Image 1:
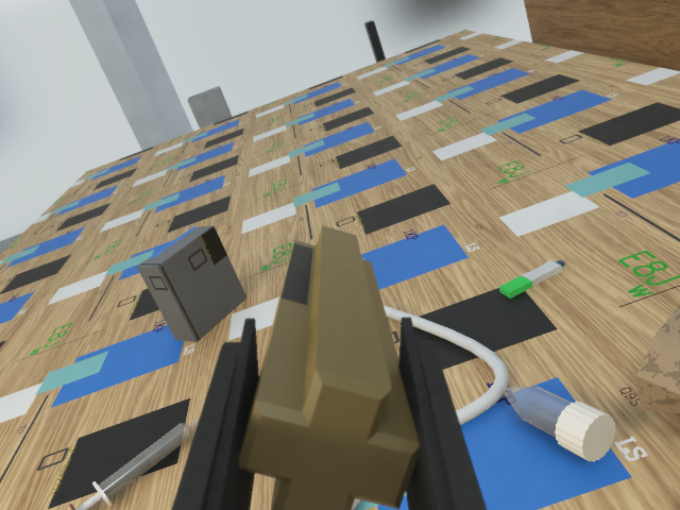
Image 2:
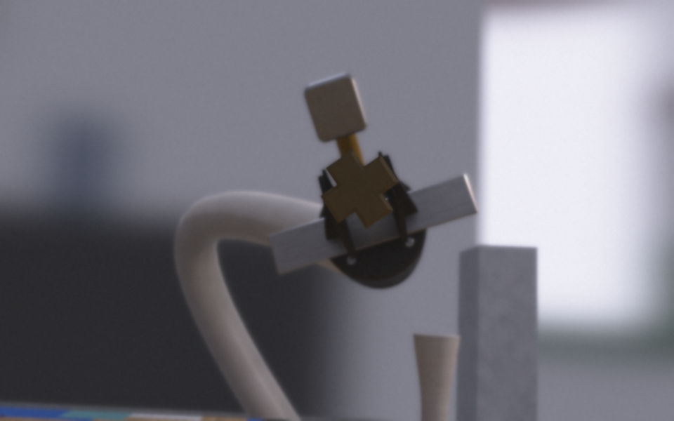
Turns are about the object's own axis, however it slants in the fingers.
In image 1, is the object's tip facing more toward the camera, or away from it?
away

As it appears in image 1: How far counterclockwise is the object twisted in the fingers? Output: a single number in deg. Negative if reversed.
-16.6
